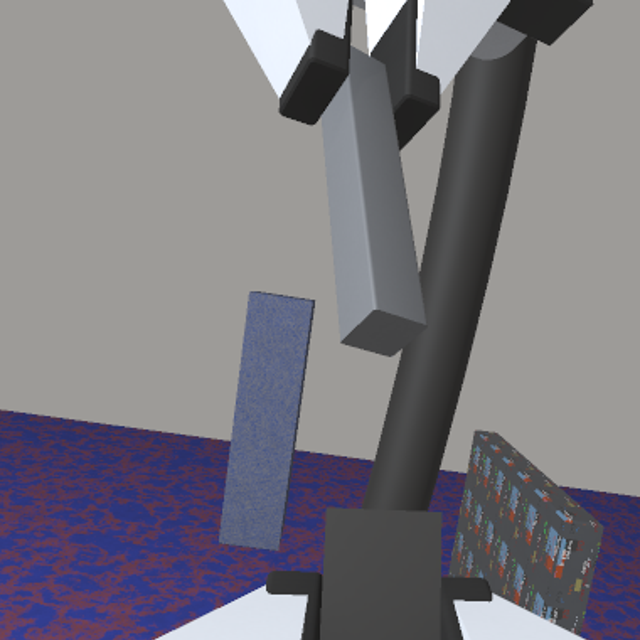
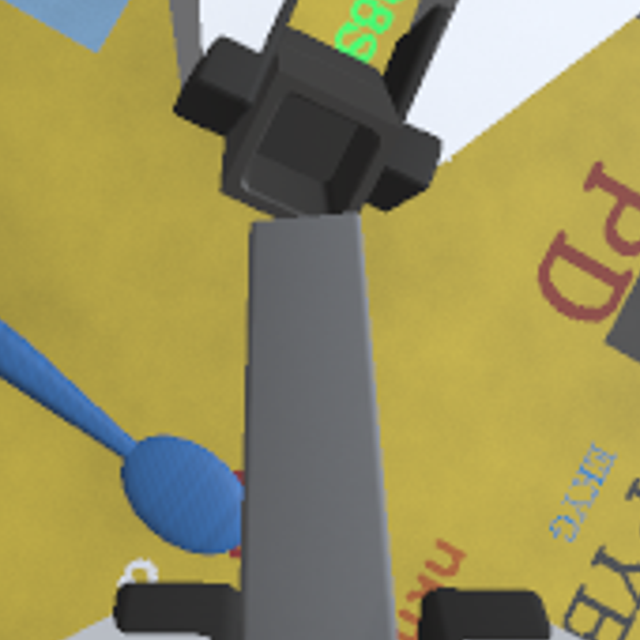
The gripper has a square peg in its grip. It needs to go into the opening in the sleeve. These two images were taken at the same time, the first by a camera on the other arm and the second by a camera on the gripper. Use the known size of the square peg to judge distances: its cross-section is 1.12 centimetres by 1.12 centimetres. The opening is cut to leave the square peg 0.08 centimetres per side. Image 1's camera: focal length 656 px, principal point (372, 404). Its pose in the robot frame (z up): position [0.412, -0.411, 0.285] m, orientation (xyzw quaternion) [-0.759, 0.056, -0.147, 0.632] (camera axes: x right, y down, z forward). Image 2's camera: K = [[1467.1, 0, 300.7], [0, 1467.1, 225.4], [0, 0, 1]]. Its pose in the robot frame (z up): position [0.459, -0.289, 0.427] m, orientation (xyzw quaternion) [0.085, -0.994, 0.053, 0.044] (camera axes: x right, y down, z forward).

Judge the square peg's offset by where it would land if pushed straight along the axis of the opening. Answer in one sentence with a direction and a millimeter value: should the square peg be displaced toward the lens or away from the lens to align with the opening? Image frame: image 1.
It should be displaced 3.2 mm toward the lens.
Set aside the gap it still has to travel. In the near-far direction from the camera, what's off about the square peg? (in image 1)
It's too far from the camera.
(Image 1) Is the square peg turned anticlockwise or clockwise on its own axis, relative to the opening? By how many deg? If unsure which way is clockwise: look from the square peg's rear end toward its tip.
anticlockwise, 31°
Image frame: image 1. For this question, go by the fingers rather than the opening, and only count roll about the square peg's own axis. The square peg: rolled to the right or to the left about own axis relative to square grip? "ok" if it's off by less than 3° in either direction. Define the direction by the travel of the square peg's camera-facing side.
right
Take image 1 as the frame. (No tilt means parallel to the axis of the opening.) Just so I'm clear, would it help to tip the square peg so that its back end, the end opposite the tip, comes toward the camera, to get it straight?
Yes
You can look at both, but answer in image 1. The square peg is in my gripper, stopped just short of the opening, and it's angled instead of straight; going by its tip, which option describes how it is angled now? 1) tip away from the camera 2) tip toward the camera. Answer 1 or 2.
2
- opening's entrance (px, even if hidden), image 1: (380, 512)
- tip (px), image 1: (383, 334)
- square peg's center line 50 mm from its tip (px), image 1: (359, 132)
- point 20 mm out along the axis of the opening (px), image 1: (384, 389)
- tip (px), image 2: (309, 262)
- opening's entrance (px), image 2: (310, 161)
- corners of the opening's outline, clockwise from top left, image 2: (286, 92), (381, 137), (334, 228), (240, 185)
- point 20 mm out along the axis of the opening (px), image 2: (316, 206)
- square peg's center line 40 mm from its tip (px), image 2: (318, 551)
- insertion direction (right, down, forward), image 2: [-0.03, -0.29, 0.96]
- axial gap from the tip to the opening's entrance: 30.4 mm
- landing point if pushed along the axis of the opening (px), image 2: (301, 185)
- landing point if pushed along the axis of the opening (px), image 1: (377, 513)
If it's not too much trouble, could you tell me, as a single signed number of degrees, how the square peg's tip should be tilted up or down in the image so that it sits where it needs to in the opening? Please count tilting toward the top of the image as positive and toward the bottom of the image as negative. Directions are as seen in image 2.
-17°
